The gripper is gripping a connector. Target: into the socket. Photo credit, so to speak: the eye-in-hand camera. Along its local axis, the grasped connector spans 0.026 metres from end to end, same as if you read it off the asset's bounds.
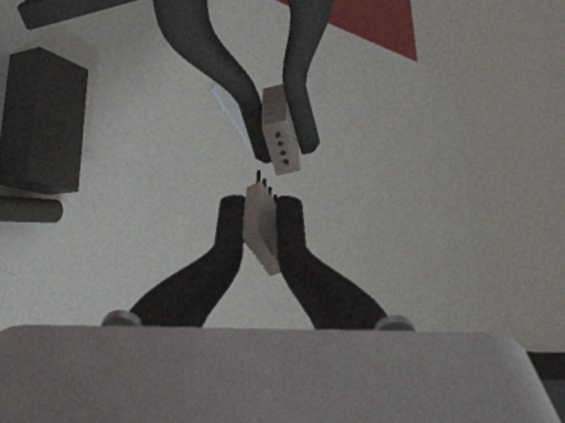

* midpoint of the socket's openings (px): [281, 148]
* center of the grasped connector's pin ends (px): [267, 184]
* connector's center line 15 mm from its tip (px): [265, 223]
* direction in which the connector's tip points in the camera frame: [0.02, -0.51, 0.86]
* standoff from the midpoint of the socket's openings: 8.3 mm
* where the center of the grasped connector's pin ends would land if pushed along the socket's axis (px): [267, 166]

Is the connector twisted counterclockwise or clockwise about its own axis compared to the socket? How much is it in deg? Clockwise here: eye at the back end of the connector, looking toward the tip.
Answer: 15° counterclockwise

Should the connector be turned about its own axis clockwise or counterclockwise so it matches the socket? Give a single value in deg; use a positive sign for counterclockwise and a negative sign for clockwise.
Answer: -15

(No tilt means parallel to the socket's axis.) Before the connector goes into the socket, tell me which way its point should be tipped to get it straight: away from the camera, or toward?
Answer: Away

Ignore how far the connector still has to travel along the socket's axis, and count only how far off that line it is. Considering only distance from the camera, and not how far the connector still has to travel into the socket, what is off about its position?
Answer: It is too far from the camera

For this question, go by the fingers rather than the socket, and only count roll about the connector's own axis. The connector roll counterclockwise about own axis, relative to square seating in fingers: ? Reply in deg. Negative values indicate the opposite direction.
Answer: +31

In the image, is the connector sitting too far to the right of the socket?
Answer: No

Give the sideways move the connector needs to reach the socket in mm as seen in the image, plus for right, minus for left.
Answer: +3.7 mm
